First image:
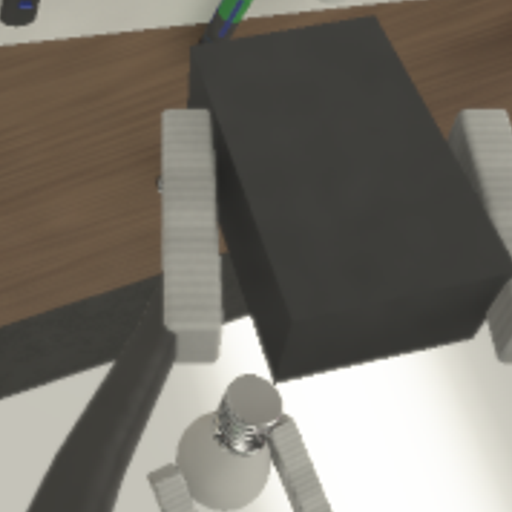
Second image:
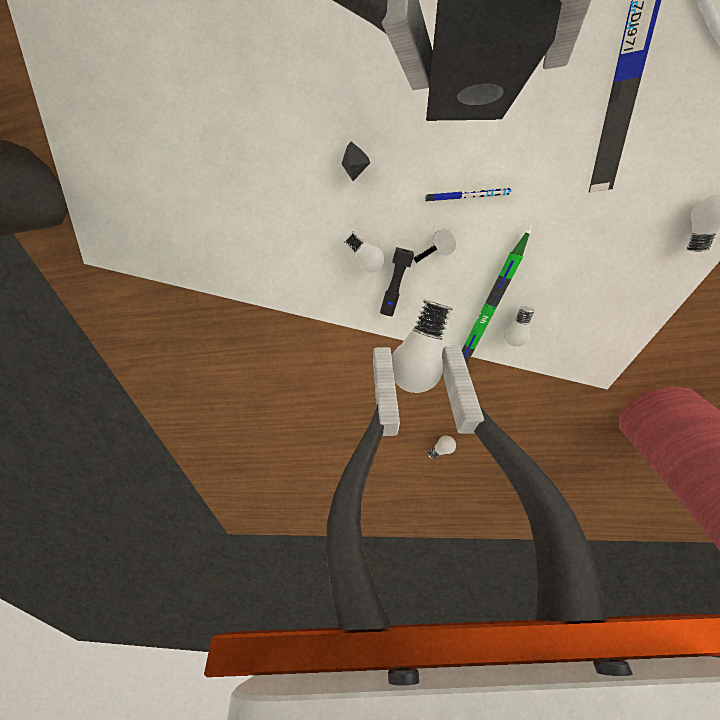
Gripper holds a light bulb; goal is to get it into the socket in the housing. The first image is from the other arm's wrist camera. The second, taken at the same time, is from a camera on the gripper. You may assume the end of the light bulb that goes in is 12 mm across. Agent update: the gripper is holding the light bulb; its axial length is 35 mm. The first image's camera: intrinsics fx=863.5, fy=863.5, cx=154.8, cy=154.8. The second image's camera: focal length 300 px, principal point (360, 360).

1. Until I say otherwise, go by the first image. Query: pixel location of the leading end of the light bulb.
(255, 398)
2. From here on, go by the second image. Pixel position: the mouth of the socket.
(479, 95)
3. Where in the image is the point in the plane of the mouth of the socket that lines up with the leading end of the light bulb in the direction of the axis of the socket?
(465, 92)
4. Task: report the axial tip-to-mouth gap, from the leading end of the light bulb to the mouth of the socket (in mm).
62.1
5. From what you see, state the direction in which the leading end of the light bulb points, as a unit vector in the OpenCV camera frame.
[0.28, -0.93, -0.26]
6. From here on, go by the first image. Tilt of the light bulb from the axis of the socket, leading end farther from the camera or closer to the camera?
Farther
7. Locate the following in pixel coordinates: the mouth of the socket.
(324, 209)
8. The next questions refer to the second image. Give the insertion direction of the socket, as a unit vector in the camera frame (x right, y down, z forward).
[0.04, -0.94, -0.34]
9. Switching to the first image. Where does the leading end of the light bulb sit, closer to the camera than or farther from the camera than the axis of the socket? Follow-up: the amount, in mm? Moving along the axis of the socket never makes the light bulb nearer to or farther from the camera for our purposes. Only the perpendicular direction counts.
4.0 mm closer
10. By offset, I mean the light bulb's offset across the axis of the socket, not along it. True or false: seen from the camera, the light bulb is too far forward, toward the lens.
True
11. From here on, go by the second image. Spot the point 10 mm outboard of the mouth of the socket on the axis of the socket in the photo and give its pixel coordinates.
(474, 134)
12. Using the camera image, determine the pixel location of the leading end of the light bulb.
(438, 303)
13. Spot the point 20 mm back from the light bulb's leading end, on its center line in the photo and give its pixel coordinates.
(420, 354)
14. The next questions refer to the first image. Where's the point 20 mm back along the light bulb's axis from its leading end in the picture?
(229, 448)
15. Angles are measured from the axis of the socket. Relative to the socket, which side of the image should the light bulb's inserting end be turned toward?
Left
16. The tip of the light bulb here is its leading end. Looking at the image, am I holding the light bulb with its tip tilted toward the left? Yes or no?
No
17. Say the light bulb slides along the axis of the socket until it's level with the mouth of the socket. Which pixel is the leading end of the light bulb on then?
(299, 227)
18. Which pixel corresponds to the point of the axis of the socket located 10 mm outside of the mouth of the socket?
(313, 246)
